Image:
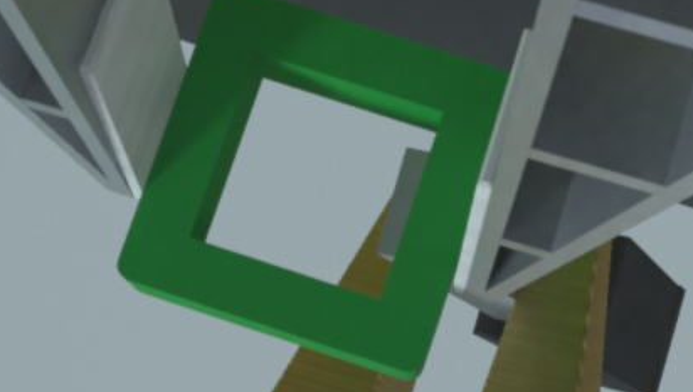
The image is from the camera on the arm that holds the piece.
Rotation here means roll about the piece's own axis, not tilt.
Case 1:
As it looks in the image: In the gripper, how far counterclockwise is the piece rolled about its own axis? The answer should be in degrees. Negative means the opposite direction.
-2
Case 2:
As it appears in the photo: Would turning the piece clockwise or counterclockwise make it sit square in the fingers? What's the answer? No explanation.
counterclockwise
